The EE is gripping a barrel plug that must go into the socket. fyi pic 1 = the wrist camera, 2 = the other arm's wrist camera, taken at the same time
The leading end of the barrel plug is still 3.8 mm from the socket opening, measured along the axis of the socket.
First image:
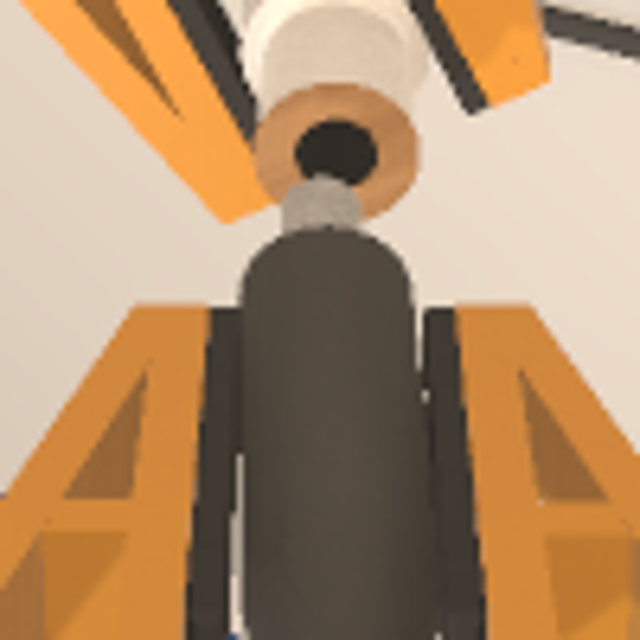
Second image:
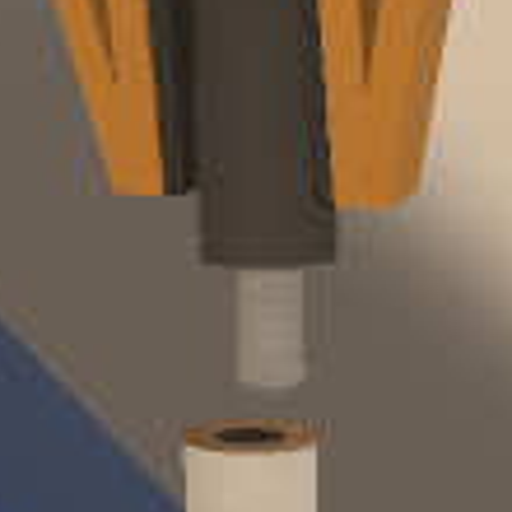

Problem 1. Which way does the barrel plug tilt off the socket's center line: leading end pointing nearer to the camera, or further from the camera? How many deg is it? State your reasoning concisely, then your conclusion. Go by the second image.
If it were straight, the barrel plug would be seen about 78° from end-on
It's seen about 80° from end-on
Its back end leans 80 - 78 = 2° further from the camera, so its leading end points nearer to the camera
=> nearer, 2 deg
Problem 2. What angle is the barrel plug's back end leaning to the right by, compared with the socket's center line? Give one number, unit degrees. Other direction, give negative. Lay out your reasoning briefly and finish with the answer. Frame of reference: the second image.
Leading end at [271, 389]
30 mm back along its center line: [264, 29]
If it were straight, that would be at [269, 30]
The difference has a component of 4.4 px to the left
At about 12.2 px/mm, that's 4.4 / 12.2 = 0.4 mm
Its back end leans asin(0.4 / 30) = 1° that way, so its leading end points to the right
=> -1
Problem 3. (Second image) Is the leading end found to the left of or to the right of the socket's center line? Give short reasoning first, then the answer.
Leading end at [271, 389], socket at [250, 436]
Gap along the axis ≈ 3.8 mm
Pushed straight in, it lands at [271, 433]
Its miss has a component of 20.9 px to the right
Scale that way ≈ 11.94 px/mm
Offset = 20.9 / 11.94 = 1.8 mm
=> right
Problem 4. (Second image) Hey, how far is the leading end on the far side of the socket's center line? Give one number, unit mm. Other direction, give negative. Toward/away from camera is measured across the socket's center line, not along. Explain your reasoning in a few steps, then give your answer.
The second image: leading end at [271, 389], socket at [250, 436]
The first image: leading end at [320, 203], socket at [336, 154]
Let g be the gap along the axis, d the offset away from the second image's camera, and s the offset to the right in the second image
s ≈ 1.8 mm
In the second image it looks 3.9 mm out along the axis: 0.97 g + 0.24 d = 3.9
In the first image it looks 3.4 mm out along the axis: 0.52 g + 0.76 d + 0.38 s = 3.4
Solving: g = 3.8 mm, d = 1.0 mm
=> 1.0
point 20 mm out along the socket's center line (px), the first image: [338, 318]
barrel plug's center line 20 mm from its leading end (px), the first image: [330, 382]
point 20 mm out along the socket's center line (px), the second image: [248, 199]
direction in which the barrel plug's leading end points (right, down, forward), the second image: [0.02, 0.99, 0.10]
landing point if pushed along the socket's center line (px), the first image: [320, 174]
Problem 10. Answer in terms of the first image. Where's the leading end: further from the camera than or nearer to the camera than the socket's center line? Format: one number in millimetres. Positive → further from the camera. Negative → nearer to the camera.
1.6
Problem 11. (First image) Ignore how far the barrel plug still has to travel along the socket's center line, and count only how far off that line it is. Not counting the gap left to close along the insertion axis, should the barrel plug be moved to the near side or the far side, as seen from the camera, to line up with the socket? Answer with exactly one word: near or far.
near
